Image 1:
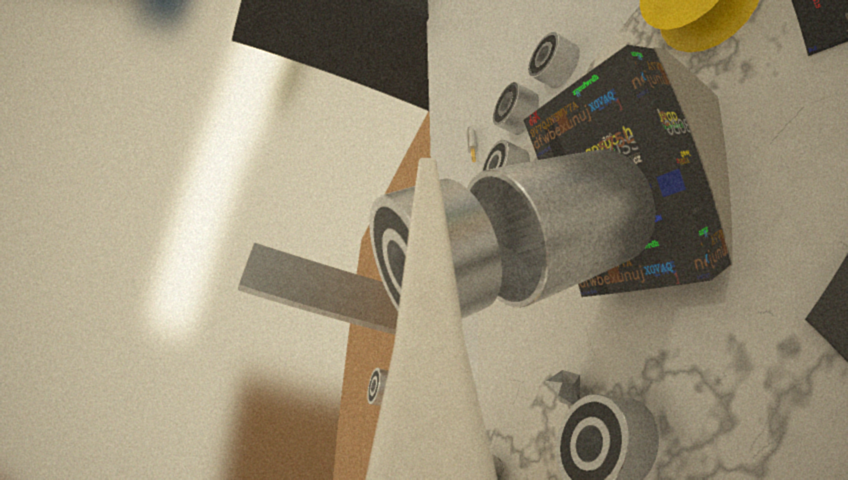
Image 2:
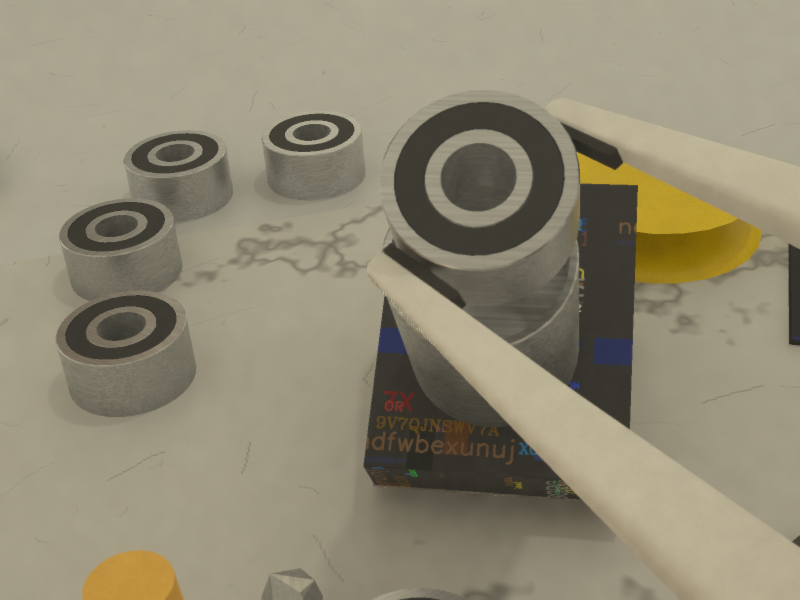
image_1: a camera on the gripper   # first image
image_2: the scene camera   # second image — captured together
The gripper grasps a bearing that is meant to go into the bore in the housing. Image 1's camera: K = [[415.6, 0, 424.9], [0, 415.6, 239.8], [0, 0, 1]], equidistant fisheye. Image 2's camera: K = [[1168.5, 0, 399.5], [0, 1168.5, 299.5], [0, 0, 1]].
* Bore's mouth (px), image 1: [498, 240]
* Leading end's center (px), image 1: [458, 245]
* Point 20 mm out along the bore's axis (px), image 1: [441, 257]
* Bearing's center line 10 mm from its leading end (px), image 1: [428, 256]
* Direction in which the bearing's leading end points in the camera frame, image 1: [0.86, -0.29, 0.41]
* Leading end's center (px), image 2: [485, 218]
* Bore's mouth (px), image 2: [478, 257]
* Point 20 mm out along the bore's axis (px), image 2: [470, 214]
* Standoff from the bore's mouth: 14.9 mm
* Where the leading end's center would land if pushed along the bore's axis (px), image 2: [490, 250]
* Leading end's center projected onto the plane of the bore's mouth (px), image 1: [501, 232]

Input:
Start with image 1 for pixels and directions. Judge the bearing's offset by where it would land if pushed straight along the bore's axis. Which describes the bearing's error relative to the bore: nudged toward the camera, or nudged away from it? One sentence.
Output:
It's nudged toward the camera.

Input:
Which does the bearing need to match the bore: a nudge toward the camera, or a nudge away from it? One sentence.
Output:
It needs a nudge away from the camera.

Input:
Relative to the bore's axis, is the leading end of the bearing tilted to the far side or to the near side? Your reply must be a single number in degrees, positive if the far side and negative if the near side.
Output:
0

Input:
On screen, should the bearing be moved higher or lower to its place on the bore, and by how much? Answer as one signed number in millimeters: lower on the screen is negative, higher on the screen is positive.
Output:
-2.0 mm

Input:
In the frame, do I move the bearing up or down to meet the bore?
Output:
down

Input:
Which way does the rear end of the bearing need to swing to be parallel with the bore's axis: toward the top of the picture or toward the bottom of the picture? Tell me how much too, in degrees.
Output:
Up, 3°

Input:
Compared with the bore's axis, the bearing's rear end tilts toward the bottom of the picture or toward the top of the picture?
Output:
Down

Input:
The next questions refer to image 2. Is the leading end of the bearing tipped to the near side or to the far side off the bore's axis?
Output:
Far side

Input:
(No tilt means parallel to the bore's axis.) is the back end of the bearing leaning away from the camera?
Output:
no
